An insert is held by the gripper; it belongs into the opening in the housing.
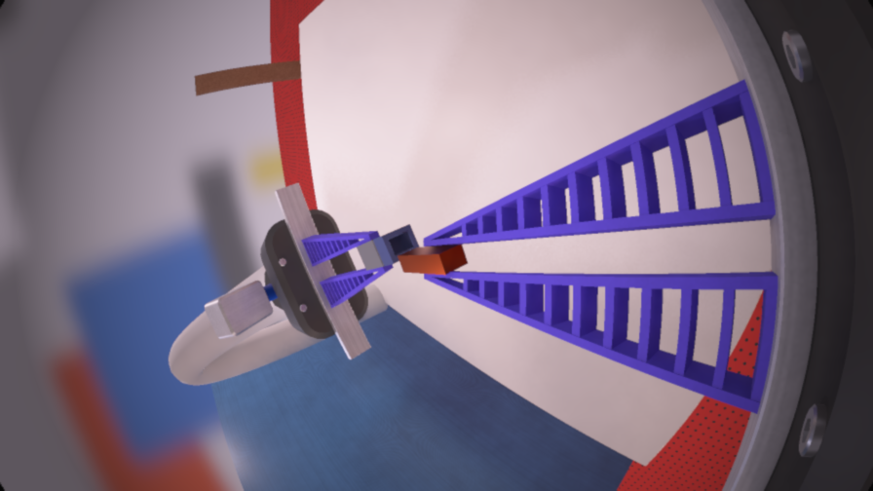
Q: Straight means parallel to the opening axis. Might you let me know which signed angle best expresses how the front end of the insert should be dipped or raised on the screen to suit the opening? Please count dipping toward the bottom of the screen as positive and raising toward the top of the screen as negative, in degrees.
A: +6°
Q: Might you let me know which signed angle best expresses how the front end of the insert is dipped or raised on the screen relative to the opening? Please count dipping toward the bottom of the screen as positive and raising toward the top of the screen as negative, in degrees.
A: -6°
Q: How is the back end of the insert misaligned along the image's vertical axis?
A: Tilted down
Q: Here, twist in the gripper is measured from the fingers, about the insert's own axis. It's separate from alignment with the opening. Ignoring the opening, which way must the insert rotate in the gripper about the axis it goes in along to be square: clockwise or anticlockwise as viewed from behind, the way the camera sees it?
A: clockwise
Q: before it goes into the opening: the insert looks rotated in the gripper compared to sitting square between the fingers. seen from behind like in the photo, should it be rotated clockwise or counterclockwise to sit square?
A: clockwise
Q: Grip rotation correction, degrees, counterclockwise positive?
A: -20°
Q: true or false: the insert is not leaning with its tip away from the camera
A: false
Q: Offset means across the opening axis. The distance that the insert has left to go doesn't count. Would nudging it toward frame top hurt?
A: No
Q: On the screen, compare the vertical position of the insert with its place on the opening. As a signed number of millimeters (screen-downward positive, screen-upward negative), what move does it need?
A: -6.8 mm
